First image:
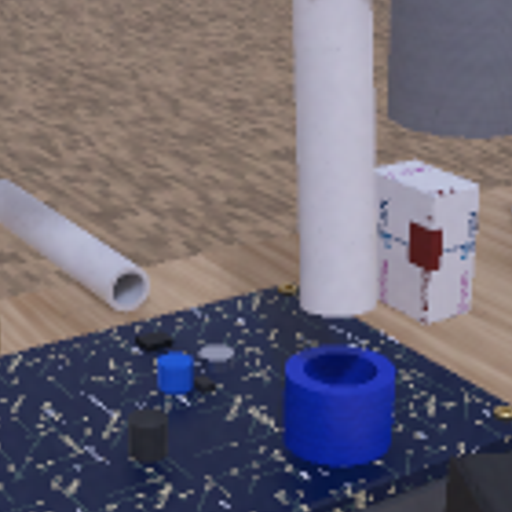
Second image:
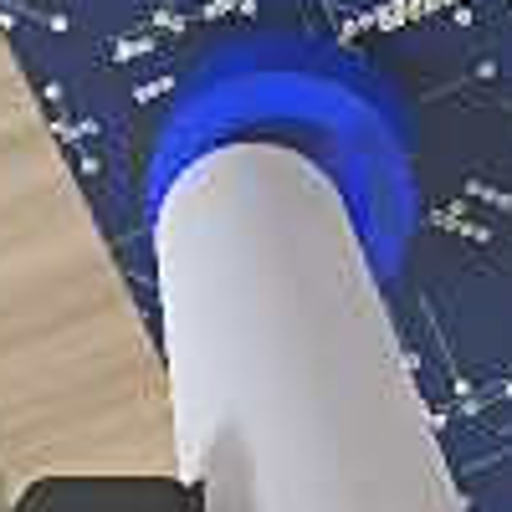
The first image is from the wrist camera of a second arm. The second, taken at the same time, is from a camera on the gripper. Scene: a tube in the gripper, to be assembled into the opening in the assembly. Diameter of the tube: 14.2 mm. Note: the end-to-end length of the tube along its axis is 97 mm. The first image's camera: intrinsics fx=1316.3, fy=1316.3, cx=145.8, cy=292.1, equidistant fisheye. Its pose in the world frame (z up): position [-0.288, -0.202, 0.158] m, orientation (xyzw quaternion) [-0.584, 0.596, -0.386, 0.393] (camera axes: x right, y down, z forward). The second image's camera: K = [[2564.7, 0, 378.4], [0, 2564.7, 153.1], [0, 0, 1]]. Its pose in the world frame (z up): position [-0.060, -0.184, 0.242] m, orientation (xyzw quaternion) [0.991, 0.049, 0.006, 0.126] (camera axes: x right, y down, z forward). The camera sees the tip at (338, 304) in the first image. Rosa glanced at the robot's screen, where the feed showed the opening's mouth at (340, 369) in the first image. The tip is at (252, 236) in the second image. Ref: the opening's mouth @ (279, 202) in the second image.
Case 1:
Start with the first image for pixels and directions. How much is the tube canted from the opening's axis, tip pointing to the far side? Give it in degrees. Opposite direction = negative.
-6
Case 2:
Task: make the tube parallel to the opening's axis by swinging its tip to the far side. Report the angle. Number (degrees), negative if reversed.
6
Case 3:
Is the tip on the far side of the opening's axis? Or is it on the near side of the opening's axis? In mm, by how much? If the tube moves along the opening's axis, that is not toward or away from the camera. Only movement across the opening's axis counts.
Near side, 1.8 mm
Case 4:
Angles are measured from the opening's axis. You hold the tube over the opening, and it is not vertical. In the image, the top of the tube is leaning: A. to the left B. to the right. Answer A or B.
A
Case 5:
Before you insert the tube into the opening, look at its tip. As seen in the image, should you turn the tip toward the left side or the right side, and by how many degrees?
The left side, 3 degrees
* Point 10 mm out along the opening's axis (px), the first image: (342, 321)
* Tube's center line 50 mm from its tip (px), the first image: (332, 36)
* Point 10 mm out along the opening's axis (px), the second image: (274, 238)
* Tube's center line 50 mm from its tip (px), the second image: (309, 467)
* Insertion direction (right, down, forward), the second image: [0.00, -0.25, 0.97]
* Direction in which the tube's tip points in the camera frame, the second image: [-0.11, -0.22, 0.97]
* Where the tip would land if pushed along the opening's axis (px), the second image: (261, 185)
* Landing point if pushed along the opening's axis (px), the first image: (335, 373)
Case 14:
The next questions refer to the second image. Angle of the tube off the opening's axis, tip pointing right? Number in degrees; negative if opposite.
-6
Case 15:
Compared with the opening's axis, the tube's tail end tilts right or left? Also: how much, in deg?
Right, 6 deg
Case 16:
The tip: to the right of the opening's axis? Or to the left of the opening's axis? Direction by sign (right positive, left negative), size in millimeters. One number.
-1.7
